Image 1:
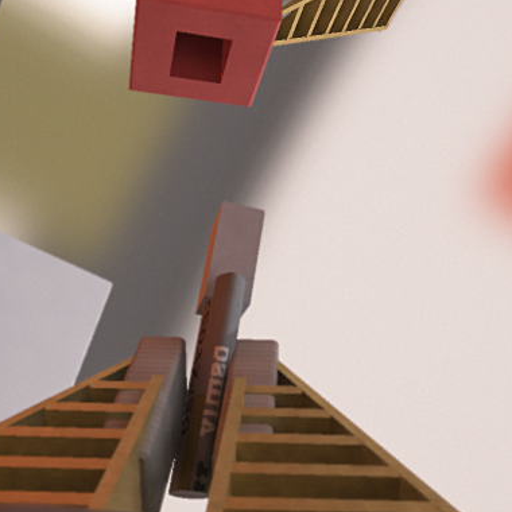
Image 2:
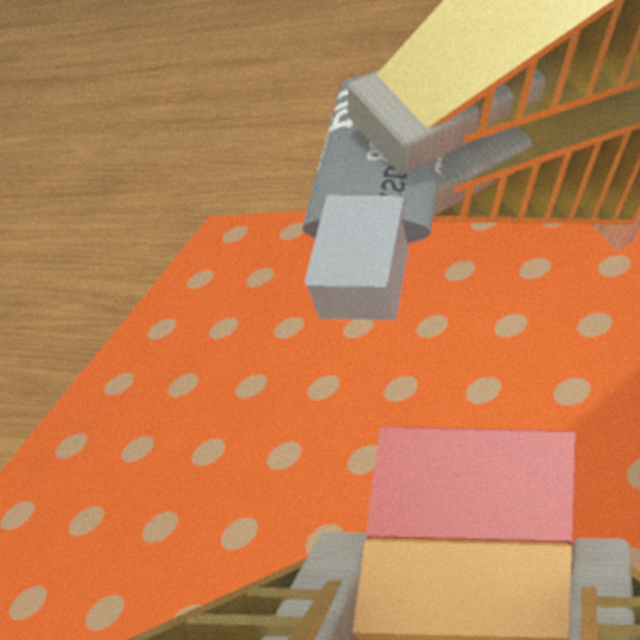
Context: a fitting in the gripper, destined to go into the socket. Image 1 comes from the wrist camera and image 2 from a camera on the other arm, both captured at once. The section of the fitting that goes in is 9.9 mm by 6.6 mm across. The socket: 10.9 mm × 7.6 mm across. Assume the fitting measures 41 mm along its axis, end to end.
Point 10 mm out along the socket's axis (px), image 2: [490, 387]
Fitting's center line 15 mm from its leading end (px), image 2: [369, 215]
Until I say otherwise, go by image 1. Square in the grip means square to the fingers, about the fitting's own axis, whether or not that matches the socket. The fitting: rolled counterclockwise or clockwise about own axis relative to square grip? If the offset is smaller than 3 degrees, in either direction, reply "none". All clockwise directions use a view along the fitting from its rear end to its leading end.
Clockwise
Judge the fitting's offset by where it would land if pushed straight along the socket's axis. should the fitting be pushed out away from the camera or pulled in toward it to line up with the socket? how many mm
pulled in toward the camera, 17.7 mm
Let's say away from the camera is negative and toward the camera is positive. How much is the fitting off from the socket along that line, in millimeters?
-17.7 mm
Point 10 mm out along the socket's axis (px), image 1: [195, 120]
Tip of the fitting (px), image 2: [351, 303]
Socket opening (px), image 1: [199, 58]
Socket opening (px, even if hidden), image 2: [484, 459]
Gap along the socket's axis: 1.64 cm
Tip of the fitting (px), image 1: [238, 217]
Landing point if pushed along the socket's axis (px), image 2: [331, 425]
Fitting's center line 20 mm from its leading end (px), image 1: [216, 341]
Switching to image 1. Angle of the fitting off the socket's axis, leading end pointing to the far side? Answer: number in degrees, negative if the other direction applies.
+1
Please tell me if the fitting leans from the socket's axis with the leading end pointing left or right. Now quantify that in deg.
7 degrees right
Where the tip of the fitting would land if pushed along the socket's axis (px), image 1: [241, 125]
